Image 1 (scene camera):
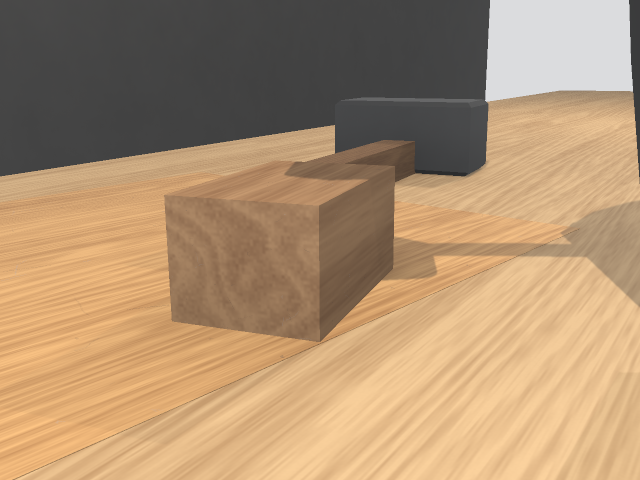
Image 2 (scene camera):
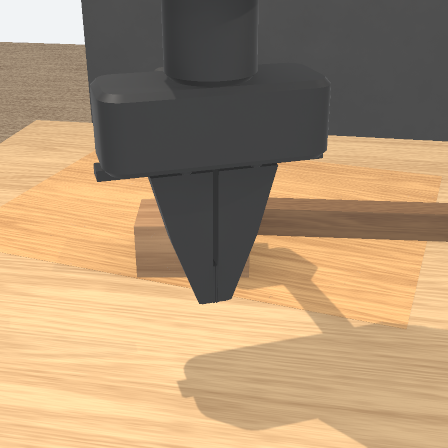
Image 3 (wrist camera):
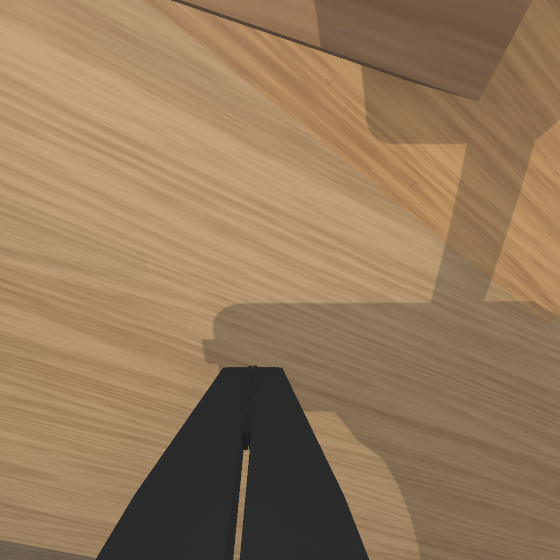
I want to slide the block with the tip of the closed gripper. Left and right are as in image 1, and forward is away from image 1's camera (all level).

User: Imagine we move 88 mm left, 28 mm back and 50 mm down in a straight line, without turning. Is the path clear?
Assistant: No
